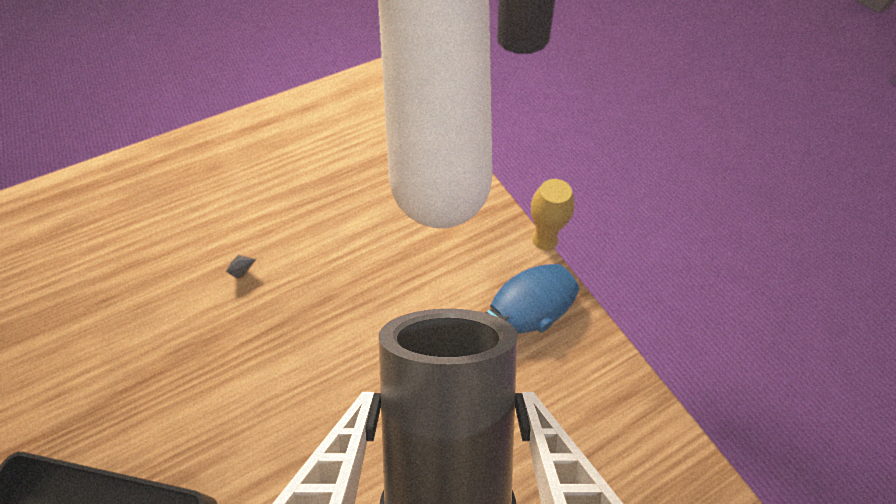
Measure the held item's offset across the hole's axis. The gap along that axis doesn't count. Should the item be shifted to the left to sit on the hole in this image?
No
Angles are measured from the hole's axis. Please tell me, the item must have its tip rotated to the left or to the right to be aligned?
To the left.
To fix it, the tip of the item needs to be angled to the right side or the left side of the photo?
It needs to be angled to the left side.
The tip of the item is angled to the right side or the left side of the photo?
It is angled to the right side.
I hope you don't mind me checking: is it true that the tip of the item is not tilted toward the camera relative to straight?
No
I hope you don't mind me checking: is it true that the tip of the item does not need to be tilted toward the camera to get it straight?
Yes
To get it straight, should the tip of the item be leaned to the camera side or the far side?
Lean it 2° to the far side.
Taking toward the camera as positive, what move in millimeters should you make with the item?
4.6 mm
